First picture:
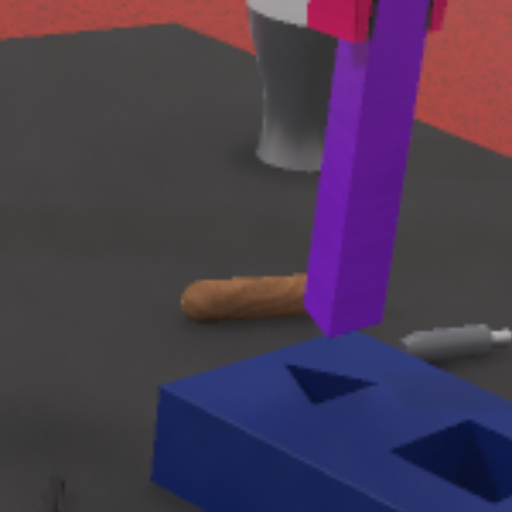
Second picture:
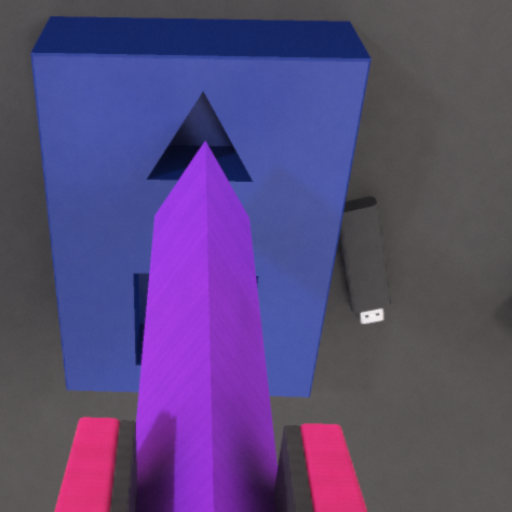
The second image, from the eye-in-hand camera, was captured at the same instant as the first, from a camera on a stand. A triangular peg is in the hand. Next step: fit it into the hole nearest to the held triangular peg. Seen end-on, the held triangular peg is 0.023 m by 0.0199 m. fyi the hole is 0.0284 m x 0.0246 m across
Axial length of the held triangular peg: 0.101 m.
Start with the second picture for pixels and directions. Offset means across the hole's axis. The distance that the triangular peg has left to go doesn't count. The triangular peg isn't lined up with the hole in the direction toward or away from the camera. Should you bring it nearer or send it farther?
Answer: Nearer
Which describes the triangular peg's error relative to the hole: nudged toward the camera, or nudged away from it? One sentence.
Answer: It's nudged away from the camera.
